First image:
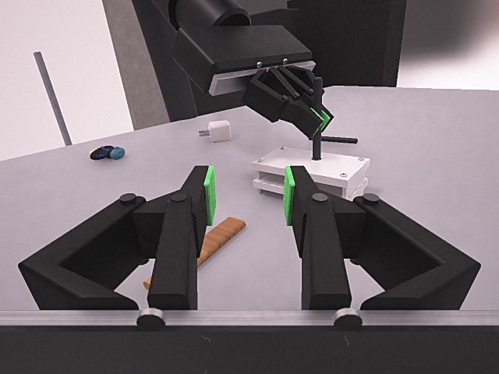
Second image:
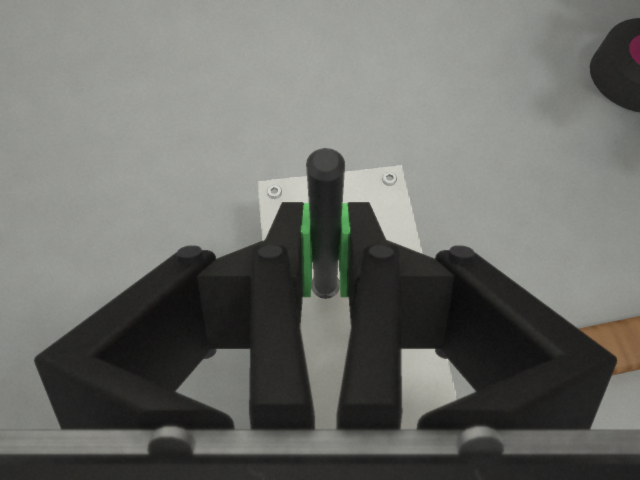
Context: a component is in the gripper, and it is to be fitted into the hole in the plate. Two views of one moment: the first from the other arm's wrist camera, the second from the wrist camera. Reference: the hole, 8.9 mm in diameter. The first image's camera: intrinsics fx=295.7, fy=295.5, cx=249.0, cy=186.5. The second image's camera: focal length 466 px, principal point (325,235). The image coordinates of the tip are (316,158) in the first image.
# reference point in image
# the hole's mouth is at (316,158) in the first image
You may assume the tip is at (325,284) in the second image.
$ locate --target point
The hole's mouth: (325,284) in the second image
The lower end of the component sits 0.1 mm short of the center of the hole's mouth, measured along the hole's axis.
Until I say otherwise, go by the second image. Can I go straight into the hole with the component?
Yes. It's lined up and straight, so guide it straight in.
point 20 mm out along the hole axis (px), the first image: (316,136)
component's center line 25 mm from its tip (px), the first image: (317,130)
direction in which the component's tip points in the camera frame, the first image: [0.08, 0.91, 0.41]
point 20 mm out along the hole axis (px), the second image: (325,260)
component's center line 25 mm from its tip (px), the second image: (325,252)
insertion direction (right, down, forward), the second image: [0.00, 0.42, 0.91]
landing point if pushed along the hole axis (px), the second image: (325,284)
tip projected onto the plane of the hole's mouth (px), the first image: (316,158)
